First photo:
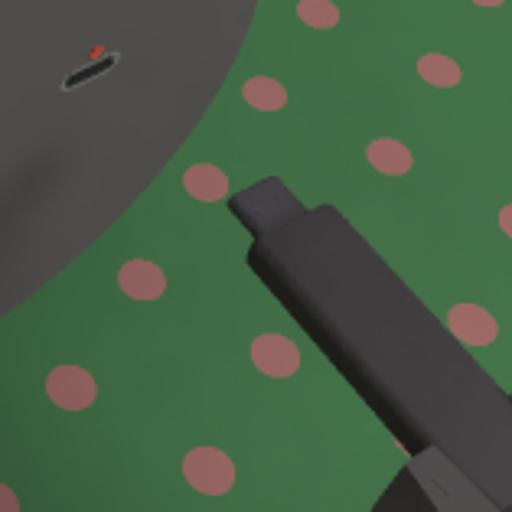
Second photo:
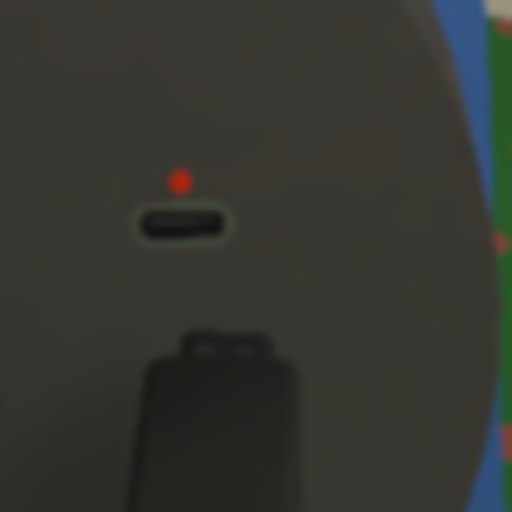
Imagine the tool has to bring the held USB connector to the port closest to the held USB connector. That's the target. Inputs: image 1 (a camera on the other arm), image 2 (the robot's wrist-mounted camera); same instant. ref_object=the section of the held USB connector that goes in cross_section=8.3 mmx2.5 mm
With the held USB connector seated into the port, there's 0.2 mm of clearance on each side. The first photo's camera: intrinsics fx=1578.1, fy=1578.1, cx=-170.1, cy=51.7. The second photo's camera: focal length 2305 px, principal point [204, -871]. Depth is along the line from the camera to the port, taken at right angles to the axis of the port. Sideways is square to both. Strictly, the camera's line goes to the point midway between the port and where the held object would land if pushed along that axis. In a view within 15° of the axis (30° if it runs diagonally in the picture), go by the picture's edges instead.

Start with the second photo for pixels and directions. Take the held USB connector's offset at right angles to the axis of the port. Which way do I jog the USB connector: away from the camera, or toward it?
away
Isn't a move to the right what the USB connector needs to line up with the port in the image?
No
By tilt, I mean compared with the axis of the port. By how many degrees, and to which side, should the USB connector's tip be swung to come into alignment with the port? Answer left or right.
2 degrees, left
